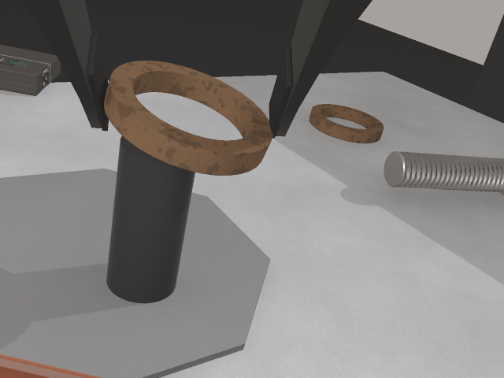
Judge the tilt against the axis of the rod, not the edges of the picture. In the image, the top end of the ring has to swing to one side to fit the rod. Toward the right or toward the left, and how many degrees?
Toward the left, 10°

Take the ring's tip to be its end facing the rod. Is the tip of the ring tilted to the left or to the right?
The tip is tilted to the left.

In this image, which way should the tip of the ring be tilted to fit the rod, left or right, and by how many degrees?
Right, 10 degrees

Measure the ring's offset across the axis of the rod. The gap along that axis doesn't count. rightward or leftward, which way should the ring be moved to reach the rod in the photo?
leftward

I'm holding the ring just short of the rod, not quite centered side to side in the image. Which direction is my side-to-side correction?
Leftward.

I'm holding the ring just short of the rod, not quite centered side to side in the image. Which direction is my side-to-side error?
Rightward.

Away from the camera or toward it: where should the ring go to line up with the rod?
Toward it

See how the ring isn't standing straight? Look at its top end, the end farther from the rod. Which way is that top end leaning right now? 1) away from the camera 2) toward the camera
2

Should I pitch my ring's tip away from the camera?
No.
